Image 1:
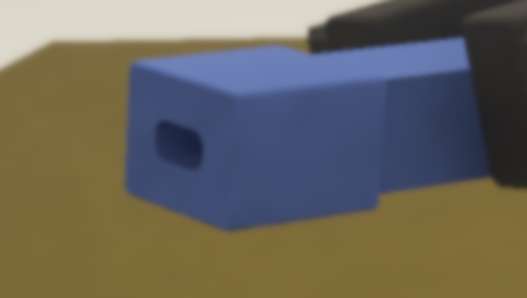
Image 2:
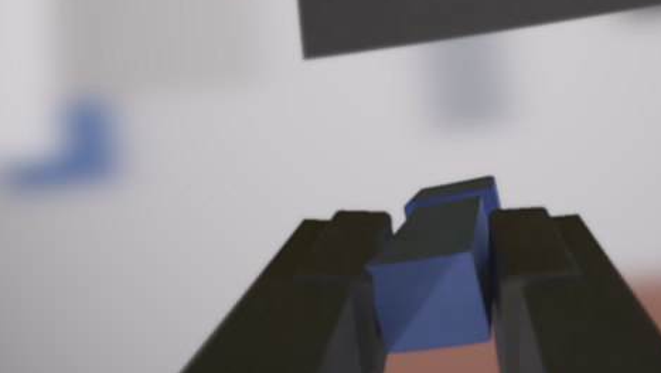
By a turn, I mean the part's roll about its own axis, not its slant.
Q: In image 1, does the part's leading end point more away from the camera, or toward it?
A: Toward
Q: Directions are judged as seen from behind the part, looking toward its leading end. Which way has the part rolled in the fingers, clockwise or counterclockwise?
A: Counterclockwise
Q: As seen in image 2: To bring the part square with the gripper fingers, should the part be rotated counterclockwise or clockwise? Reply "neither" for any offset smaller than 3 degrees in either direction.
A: Clockwise
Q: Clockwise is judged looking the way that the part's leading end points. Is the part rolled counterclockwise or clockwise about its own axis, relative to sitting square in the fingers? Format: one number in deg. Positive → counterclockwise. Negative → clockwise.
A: 10
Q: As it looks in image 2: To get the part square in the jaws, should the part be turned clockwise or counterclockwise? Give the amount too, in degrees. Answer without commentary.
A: Clockwise, 10 degrees
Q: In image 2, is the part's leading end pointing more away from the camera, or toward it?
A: Away
